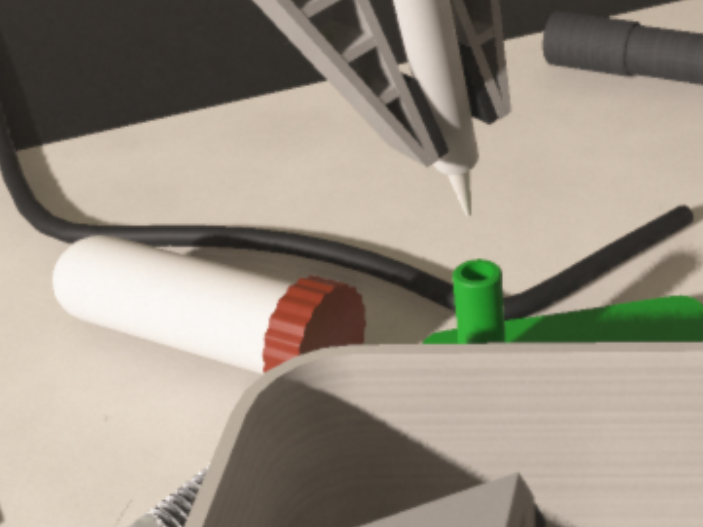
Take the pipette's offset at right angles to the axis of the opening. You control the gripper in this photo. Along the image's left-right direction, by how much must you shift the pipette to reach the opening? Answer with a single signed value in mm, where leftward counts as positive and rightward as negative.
-1.0 mm
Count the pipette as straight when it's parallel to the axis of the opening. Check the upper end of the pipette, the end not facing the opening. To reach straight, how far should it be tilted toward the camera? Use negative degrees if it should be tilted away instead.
-21°
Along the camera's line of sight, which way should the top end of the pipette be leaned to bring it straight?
Away from the camera
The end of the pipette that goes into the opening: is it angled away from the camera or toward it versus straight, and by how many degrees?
Away from the camera, 21°
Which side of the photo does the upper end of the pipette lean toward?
The left.
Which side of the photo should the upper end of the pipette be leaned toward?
The right.
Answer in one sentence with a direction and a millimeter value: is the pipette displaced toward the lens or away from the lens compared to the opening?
It is displaced 12.2 mm away from the lens.
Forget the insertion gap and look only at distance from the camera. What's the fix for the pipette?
Move it toward the camera.
